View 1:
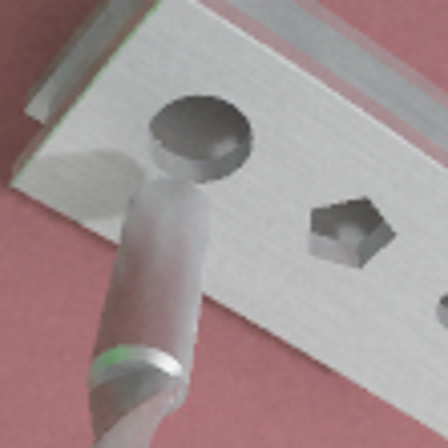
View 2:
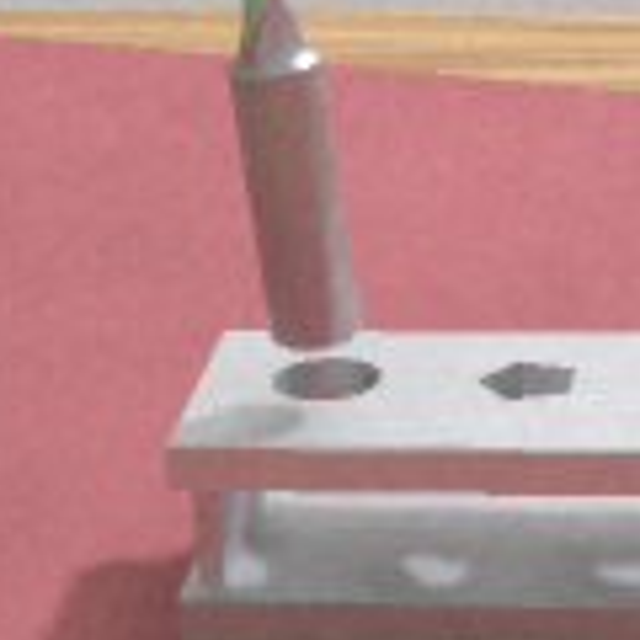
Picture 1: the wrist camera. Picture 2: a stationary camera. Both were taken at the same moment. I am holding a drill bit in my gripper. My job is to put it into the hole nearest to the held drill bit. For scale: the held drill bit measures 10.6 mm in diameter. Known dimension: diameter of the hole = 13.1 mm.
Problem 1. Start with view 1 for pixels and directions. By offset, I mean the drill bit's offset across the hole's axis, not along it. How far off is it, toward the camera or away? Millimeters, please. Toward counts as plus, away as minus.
-5.6 mm
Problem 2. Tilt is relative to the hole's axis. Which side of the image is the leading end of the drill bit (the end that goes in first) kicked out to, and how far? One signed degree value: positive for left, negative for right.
-5°
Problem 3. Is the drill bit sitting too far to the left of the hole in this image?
Yes
